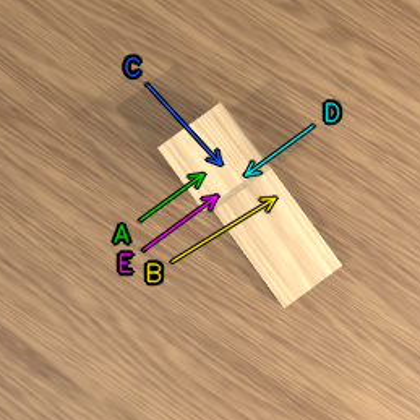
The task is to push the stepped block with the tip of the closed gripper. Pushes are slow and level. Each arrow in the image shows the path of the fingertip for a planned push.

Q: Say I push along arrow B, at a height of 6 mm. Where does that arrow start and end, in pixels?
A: From [171, 261] to [275, 198]

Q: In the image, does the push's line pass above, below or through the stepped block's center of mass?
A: Below it

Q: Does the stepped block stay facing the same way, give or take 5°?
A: No.
